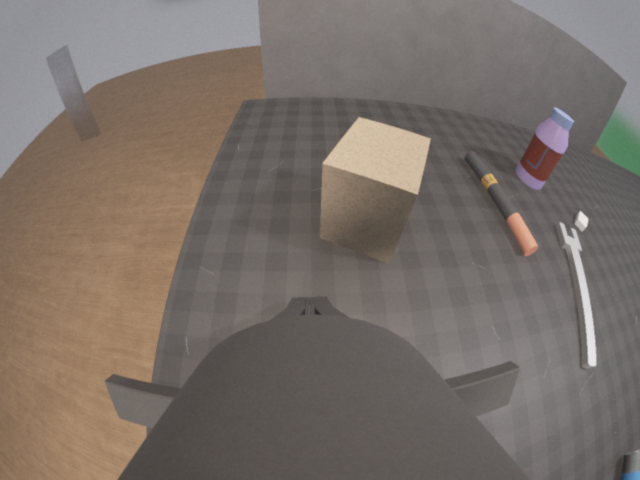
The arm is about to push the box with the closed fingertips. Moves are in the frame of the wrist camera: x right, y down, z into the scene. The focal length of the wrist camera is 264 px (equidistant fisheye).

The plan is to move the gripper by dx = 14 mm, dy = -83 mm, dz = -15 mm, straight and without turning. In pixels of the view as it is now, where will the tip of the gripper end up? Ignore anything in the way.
(333, 168)

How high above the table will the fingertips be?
70 mm

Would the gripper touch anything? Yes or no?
Yes

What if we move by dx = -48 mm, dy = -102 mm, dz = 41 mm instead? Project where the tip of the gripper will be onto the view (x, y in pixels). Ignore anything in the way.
(252, 165)
